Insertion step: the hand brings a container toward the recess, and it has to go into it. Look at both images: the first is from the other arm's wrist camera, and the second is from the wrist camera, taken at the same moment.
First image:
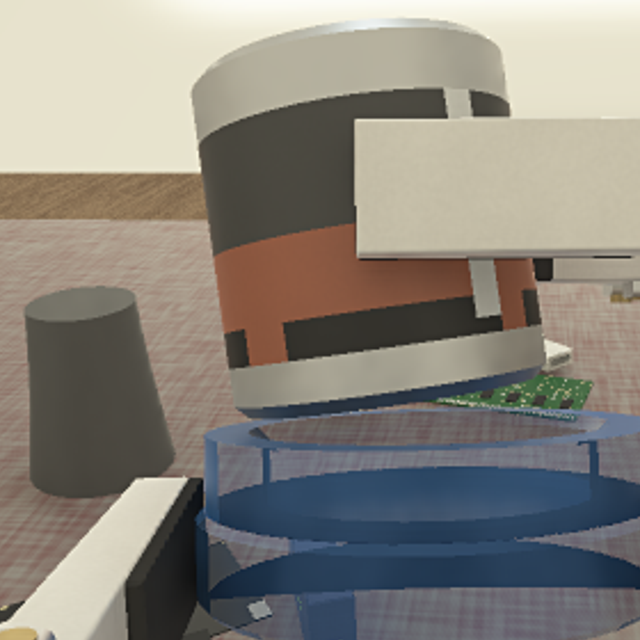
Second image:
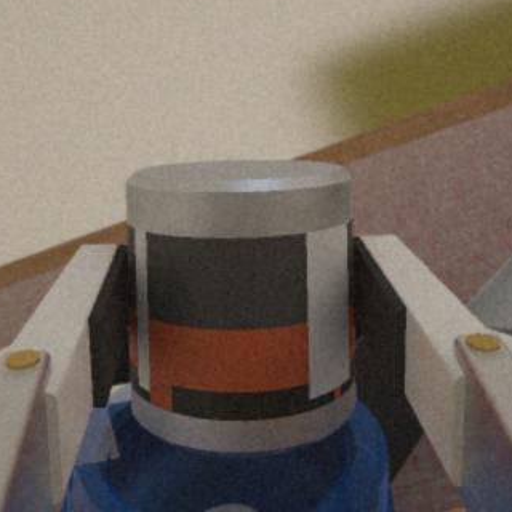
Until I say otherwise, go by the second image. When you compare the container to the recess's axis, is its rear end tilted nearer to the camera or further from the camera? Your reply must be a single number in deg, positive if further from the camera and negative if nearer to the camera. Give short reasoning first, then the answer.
Leading end at (243, 404)
50 mm back along its center line: (238, 177)
If it were straight, that would be at (239, 181)
The difference has a component of 6.1 px further from the camera
At about 1.05 px/mm, that's 6.1 / 1.05 = 5.8 mm
Its rear end leans asin(5.8 / 50) = 7° that way, so its leading end points nearer to the camera
So: 7
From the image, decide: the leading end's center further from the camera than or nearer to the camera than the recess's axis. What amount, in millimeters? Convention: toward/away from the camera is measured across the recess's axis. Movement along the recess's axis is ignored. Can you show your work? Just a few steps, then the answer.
The second image: leading end at (243, 404), recess at (226, 437)
The first image: leading end at (393, 395), recess at (428, 424)
Let g be the gap along the axis, d the offset away from the second image's camera, and s the offset to the right in the second image
s ≈ 3.8 mm
In the second image it looks 6.5 mm out along the axis: 0.84 g + 0.55 d - 0.01 s = 6.5
In the first image it looks -5.5 mm across the axis (right is positive): -1.0 d - 0.07 s = -5.5
Solving: g = 4.4 mm, d = 5.2 mm
So: Further, 5.2 mm
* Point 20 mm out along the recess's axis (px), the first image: (425, 293)
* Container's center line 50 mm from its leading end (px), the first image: (347, 80)
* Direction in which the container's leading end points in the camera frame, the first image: [0.14, 0.99, -0.02]
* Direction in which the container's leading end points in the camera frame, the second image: [0.02, 1.00, 0.02]
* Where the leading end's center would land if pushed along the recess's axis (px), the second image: (244, 422)
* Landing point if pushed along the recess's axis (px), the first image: (393, 423)
